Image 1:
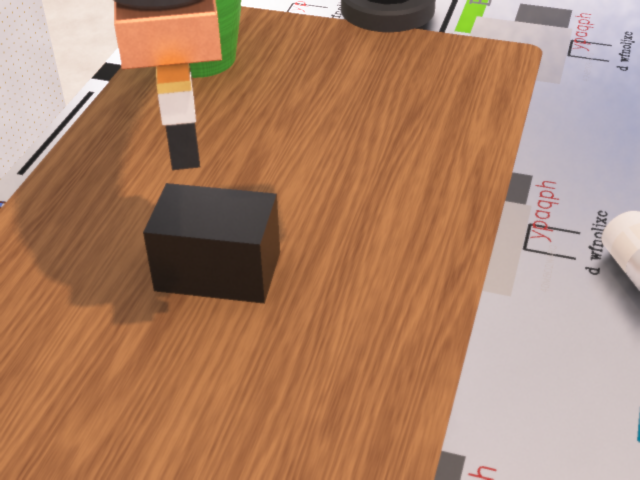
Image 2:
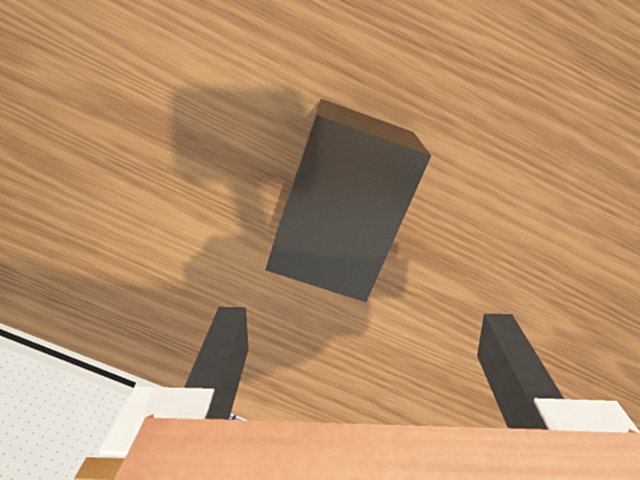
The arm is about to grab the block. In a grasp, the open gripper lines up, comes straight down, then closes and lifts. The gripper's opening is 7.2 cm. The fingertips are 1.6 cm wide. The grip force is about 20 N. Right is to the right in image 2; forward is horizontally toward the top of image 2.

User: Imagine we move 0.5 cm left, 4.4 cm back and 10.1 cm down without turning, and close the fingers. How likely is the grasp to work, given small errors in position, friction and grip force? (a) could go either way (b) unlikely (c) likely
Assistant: b

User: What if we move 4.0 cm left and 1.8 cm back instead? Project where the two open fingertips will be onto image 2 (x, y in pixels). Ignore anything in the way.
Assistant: [130, 371] and [349, 377]

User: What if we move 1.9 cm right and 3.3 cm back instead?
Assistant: [310, 412] and [525, 419]

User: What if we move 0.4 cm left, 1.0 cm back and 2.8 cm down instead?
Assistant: [251, 308] and [445, 313]

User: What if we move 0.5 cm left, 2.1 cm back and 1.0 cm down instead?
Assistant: [240, 362] and [448, 368]

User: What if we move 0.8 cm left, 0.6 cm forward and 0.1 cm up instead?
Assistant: [219, 312] and [456, 318]

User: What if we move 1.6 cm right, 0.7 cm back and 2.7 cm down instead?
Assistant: [304, 304] and [502, 309]

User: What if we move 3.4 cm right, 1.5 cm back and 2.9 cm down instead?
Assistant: [353, 319] and [546, 324]

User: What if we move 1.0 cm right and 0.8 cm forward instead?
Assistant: [279, 305] and [518, 311]
